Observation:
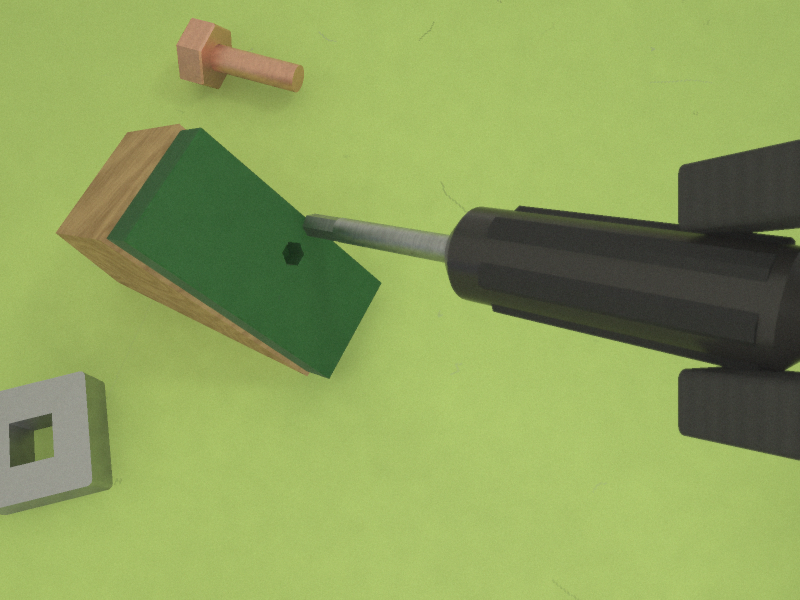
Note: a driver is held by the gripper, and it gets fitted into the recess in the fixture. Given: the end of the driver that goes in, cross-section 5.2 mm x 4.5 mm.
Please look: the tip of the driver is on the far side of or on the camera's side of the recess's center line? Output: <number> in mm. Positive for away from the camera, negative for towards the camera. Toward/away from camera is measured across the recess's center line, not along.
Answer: 3.4
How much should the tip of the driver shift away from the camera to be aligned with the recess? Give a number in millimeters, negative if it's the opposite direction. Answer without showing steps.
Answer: -3.4
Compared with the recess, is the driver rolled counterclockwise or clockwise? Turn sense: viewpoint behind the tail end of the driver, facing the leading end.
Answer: Counterclockwise
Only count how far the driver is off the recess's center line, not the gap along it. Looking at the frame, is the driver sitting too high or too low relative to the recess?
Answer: Too high
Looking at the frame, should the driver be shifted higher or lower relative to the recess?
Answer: Lower
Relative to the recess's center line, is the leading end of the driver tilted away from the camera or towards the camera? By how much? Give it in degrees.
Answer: Towards, 7 degrees
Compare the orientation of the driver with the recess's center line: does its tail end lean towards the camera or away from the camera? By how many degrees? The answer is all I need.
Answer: Away, 7 degrees
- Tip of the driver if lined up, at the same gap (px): (294, 253)
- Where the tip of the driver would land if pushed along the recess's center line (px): (309, 224)
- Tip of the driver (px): (310, 224)
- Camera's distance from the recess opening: 15.3 cm
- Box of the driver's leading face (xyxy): [301, 213, 318, 235]
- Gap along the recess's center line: 0.5 mm
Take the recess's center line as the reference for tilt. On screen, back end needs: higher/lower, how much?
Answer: Higher, 4°
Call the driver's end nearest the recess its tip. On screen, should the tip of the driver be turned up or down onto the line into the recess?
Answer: down
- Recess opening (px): (293, 253)
